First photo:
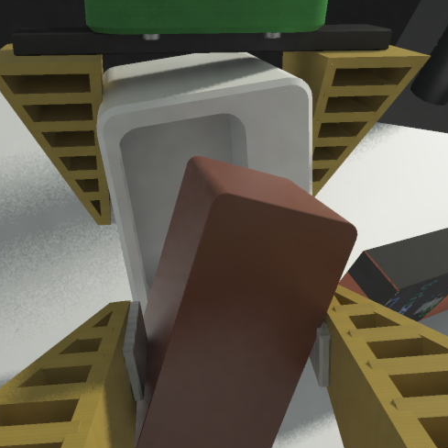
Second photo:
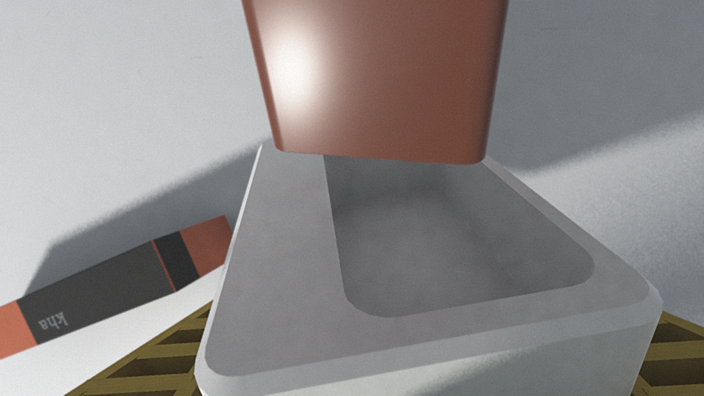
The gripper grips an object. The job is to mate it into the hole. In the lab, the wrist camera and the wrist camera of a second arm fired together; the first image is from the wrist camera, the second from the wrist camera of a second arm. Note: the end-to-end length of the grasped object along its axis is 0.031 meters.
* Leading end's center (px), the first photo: (207, 280)
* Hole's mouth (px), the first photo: (194, 232)
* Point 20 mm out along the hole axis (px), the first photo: (207, 272)
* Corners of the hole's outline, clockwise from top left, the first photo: (113, 131), (244, 109), (257, 312), (153, 332)
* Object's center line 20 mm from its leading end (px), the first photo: (224, 324)
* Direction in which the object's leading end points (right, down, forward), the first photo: [-0.08, -0.30, 0.95]
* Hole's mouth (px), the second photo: (413, 185)
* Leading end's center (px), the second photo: (408, 75)
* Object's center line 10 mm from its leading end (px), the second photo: (408, 12)
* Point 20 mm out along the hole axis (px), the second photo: (409, 81)
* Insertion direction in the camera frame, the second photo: [0.11, 0.88, 0.46]
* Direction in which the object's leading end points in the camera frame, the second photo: [0.08, 0.80, 0.59]
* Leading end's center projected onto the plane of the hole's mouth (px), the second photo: (412, 181)
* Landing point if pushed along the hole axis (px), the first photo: (194, 238)
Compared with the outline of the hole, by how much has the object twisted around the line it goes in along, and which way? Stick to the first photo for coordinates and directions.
Clockwise, 24.1°.
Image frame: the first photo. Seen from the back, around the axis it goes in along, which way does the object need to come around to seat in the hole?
Counterclockwise
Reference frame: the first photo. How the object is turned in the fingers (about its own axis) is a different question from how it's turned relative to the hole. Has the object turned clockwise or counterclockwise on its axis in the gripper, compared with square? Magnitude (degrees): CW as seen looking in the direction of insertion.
Clockwise, 22.9 degrees
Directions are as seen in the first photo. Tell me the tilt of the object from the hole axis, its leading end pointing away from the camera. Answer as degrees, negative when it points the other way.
8.6
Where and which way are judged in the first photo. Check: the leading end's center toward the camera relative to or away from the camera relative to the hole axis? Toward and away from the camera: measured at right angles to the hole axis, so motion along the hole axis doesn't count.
Away
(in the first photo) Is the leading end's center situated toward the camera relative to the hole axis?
No
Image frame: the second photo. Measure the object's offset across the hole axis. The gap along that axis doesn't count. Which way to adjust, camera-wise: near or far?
Near.
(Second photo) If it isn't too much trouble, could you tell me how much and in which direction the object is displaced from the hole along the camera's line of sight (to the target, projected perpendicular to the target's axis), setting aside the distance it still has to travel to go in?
1.9 mm away from the camera
